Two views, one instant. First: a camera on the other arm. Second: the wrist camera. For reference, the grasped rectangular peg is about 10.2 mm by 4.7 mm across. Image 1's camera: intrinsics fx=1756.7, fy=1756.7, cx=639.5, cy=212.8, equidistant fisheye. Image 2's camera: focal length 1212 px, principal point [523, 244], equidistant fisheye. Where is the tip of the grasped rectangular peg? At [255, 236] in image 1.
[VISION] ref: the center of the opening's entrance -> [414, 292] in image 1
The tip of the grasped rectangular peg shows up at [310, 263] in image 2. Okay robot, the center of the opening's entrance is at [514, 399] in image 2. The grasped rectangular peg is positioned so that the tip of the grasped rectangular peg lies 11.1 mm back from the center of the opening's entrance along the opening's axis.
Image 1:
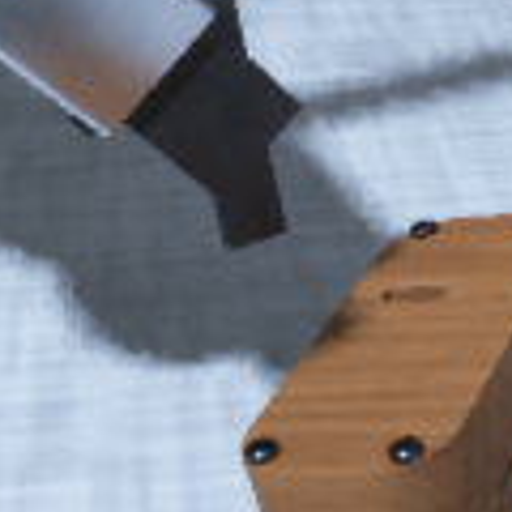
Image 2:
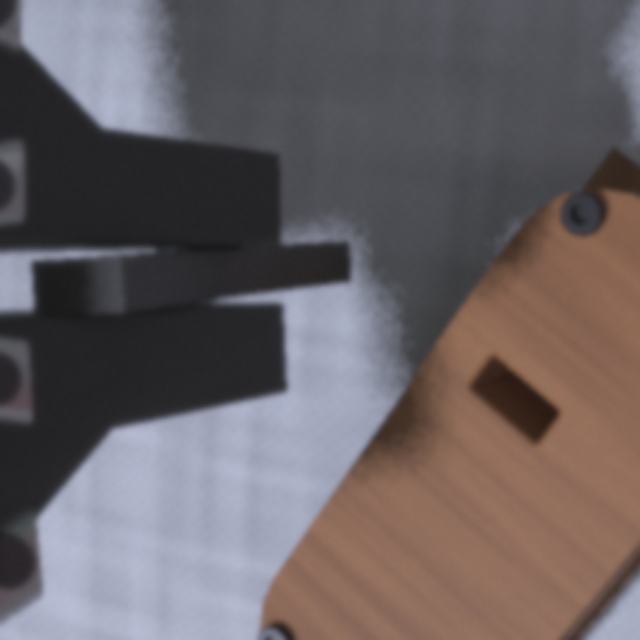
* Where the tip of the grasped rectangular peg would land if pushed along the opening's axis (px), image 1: [272, 297]

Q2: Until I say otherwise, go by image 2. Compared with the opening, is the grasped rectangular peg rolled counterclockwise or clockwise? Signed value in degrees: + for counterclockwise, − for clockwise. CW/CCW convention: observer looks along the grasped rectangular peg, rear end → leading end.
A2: +39
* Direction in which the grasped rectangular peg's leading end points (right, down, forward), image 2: [0.34, -0.03, 0.94]

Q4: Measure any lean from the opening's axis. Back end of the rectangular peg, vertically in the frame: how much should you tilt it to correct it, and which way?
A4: 2°, up
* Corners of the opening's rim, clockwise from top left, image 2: [492, 353], [561, 412], [536, 445], [468, 386]
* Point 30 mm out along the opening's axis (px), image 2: [391, 436]
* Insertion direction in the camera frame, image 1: [0.17, 0.90, 0.41]
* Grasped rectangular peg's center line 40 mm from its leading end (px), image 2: [76, 285]

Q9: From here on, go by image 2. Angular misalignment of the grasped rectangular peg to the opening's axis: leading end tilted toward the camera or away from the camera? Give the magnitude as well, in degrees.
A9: Away, 1°

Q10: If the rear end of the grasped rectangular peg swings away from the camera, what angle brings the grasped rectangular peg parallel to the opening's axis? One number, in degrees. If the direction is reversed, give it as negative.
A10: +1
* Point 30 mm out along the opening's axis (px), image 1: [370, 116]

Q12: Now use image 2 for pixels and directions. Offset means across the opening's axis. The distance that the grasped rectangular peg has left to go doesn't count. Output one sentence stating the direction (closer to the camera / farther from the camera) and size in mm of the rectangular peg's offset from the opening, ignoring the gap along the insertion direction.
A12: The rectangular peg is 17.4 mm farther from the camera.

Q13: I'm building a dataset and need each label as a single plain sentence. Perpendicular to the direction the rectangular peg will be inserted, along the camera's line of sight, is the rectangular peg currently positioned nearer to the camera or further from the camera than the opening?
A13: It is positioned further from the camera.
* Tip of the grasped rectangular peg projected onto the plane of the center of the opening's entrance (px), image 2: [359, 262]

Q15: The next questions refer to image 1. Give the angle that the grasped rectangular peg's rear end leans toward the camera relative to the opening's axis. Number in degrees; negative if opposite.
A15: +2

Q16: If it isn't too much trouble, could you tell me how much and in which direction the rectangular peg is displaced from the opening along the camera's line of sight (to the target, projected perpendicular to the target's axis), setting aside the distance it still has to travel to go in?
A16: 12.3 mm away from the camera
